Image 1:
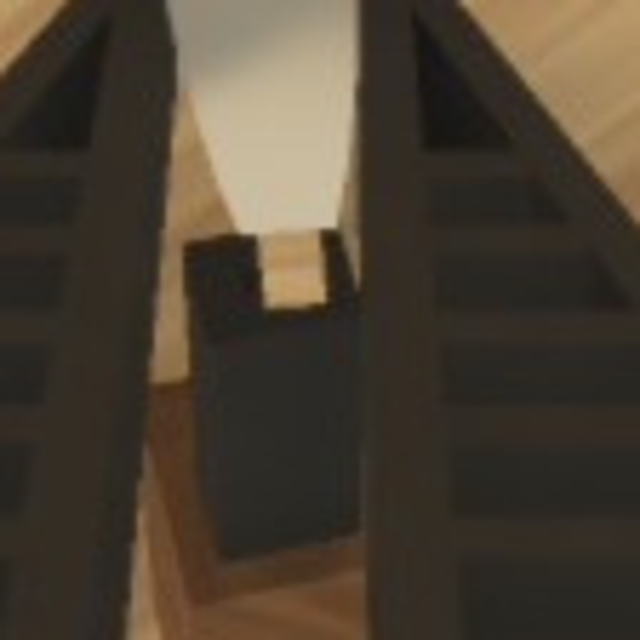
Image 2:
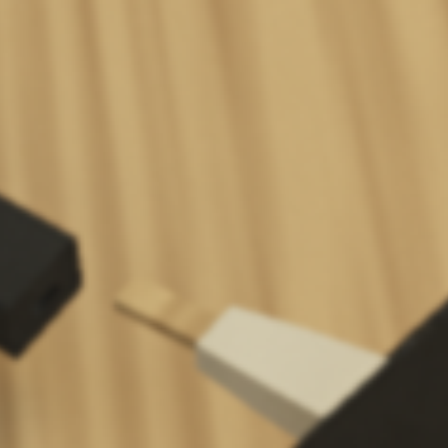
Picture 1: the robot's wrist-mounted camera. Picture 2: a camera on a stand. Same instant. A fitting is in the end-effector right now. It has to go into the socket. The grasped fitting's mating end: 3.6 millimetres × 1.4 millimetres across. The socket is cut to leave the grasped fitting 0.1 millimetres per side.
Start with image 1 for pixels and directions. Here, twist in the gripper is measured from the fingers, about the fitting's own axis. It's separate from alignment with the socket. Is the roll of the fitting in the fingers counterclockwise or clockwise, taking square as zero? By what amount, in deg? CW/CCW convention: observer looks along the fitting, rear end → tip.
Unclear from this view: probably between 17 degrees clockwise and 12 degrees counterclockwise. I'd look again from closer, or from another side.
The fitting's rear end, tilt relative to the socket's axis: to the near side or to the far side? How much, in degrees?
1 degree to the near side
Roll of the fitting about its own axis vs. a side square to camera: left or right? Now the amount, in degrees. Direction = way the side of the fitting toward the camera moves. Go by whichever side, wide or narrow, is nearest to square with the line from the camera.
Unclear from this view: probably between 6 degrees left and 23 degrees right. I'd look again from closer, or from another side.
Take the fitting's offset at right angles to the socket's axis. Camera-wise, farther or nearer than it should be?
Nearer
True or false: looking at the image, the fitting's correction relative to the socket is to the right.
False
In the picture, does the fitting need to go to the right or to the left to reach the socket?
It needs to go to the left.
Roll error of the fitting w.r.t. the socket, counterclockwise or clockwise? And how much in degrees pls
Can't tell exactly from this view: somewhere between 32 degrees clockwise and 3 degrees clockwise. A closer look or another angle would help.
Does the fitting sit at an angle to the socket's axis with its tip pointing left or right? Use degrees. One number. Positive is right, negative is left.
+3
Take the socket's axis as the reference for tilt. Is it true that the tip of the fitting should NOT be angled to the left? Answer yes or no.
no
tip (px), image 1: [295, 296]
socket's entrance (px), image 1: [271, 278]
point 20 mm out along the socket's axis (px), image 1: [267, 87]
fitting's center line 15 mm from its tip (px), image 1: [280, 150]
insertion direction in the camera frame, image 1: [0.00, 0.61, 0.79]
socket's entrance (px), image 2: [46, 298]
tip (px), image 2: [125, 292]
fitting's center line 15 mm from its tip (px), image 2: [272, 366]
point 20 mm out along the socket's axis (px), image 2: [227, 401]
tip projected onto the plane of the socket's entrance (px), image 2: [40, 245]
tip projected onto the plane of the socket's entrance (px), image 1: [296, 379]
